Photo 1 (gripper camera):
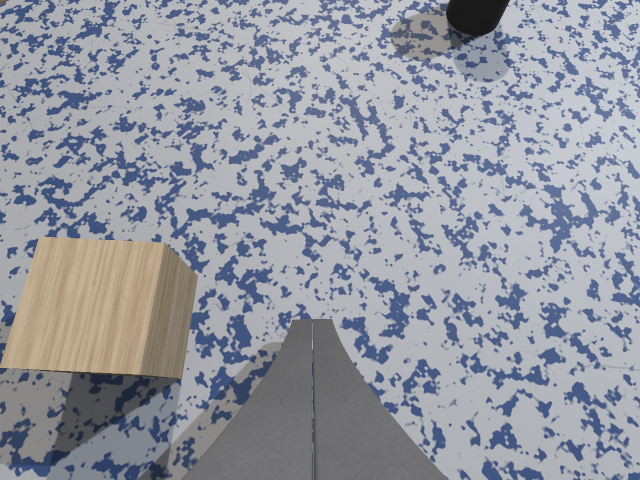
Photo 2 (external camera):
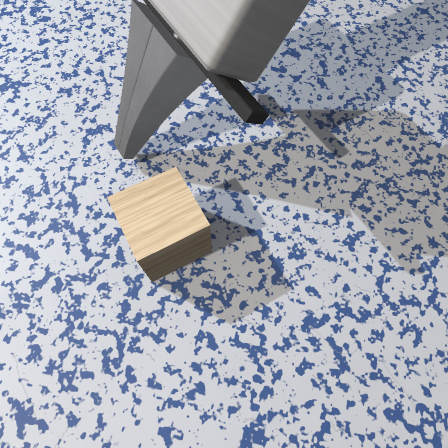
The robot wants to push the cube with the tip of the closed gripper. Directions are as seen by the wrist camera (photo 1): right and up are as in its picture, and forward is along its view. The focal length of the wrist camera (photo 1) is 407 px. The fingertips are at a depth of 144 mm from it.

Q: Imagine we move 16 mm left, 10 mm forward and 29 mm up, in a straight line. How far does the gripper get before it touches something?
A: All the way

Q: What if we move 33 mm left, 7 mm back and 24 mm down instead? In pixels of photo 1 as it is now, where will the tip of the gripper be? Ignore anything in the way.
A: (213, 402)

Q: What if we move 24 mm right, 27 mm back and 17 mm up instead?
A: (395, 288)
